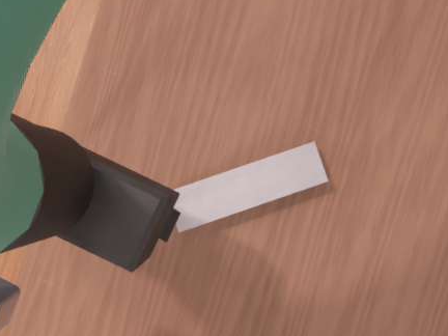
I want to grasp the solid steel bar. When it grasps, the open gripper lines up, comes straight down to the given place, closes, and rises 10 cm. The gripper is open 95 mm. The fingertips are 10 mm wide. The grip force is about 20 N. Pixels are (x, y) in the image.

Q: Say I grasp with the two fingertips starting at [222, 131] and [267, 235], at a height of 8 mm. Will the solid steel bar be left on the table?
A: No
